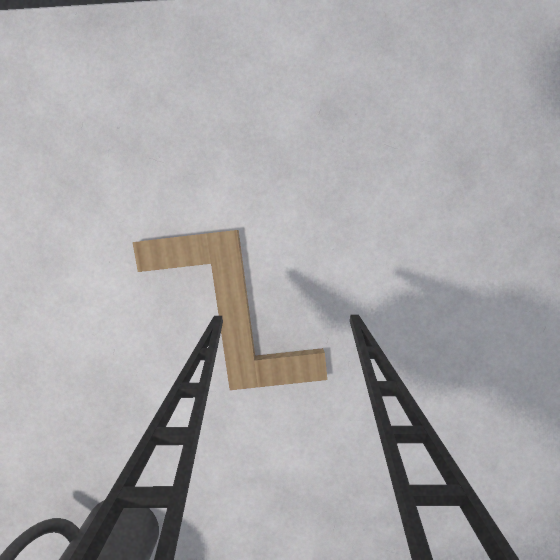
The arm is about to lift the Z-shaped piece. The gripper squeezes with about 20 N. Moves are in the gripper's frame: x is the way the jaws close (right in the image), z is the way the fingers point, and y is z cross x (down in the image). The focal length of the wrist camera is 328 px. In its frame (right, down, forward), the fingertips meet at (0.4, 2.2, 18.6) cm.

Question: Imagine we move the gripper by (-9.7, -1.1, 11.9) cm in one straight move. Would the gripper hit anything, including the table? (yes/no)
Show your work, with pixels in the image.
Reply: Path of the gripper's tip: (286, 318) to (169, 218)
Height above the table: 8.6 cm to -1.7 cm
After 11.1 cm, a finger hits the Z-shaped piece at (142, 242).
Answer: yes

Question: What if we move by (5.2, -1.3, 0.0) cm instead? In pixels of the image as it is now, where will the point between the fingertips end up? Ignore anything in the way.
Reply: (381, 299)
